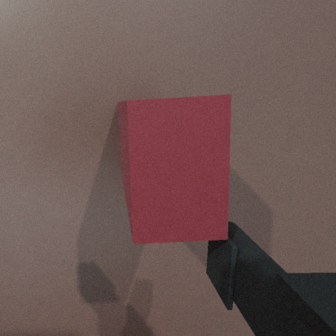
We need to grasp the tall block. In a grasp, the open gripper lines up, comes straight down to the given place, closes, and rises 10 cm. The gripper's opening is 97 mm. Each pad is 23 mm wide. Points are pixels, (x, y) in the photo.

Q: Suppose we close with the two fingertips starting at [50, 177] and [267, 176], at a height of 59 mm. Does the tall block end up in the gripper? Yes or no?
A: Yes
